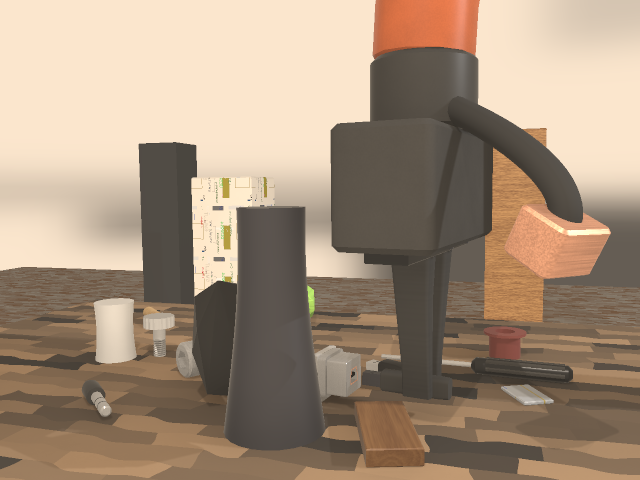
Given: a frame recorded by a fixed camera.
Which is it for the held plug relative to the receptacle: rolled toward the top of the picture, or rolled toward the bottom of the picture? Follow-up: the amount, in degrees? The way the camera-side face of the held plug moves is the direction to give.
Unclear from this view: probably between 28.0 degrees up and 7.0 degrees down. A closer look or another angle would help.
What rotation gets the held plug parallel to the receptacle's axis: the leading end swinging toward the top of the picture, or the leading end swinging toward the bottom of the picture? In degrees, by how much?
0.0 degrees
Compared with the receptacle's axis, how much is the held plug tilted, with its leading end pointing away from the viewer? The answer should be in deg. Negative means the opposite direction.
-0.1
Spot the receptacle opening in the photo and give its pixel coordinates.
(353, 375)
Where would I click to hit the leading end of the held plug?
(364, 376)
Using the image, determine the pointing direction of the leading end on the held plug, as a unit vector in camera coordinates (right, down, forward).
[-0.89, -0.03, 0.45]
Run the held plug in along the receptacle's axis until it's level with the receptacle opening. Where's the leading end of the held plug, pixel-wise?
(353, 375)
